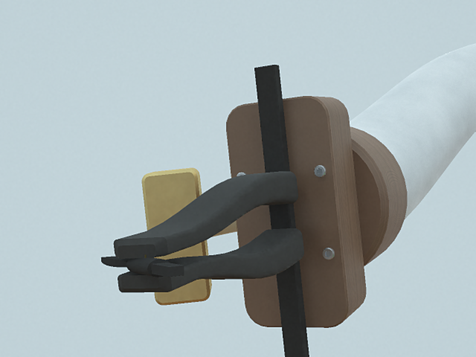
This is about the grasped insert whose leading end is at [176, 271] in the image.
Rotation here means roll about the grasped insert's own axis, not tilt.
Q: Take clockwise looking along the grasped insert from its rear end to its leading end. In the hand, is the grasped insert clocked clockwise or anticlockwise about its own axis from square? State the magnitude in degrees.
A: 5.5 deg anticlockwise
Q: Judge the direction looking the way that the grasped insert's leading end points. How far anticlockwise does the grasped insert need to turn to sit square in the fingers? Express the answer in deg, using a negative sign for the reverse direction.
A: -5.5
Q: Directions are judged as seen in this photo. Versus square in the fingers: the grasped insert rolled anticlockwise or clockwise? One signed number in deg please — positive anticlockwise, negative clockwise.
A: -5.5
